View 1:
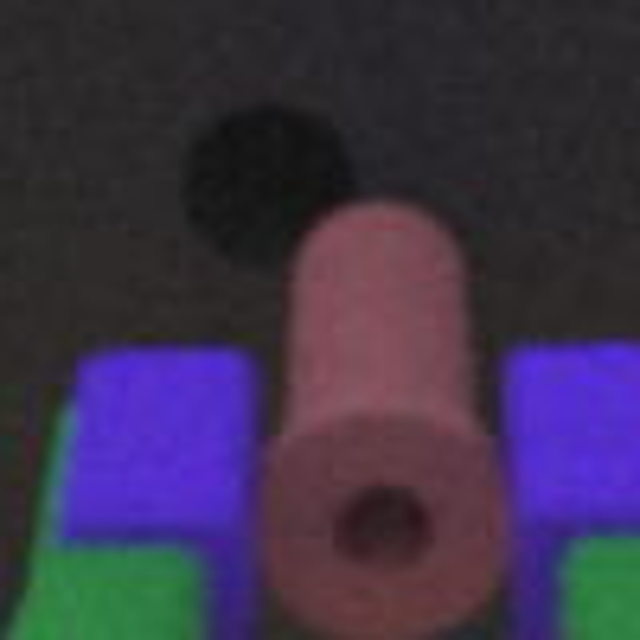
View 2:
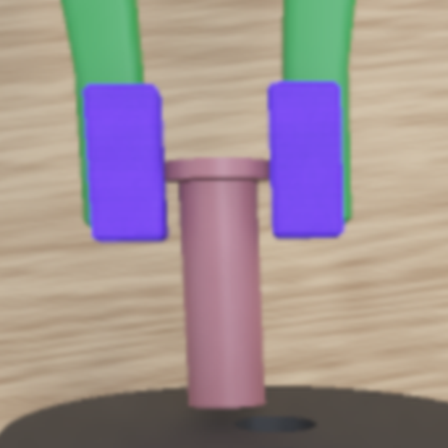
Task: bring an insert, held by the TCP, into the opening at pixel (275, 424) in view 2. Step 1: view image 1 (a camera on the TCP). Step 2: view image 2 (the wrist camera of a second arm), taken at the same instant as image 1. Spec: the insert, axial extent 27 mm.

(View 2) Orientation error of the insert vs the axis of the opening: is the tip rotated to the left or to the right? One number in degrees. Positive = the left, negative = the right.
-1.7
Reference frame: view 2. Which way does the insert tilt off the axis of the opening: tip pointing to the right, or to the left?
Right
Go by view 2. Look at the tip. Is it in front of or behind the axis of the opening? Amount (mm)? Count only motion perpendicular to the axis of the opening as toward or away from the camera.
Behind, 4.7 mm
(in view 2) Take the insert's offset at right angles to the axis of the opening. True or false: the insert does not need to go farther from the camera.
True
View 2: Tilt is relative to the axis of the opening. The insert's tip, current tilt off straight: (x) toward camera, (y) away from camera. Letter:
x
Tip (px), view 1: (379, 281)
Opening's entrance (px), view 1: (270, 188)
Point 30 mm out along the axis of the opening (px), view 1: (231, 392)
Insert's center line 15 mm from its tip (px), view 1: (381, 410)
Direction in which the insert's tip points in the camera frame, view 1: [-0.09, -0.46, 0.88]
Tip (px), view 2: (227, 403)
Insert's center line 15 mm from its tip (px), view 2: (221, 270)
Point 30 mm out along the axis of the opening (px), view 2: (275, 144)
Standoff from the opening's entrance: 1.4 mm
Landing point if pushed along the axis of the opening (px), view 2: (227, 415)
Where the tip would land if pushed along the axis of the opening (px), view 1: (379, 273)
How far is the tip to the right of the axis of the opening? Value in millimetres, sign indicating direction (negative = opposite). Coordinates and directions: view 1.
6.2
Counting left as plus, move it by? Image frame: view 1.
6.2 mm
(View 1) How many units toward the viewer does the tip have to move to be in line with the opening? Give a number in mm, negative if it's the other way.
3.8
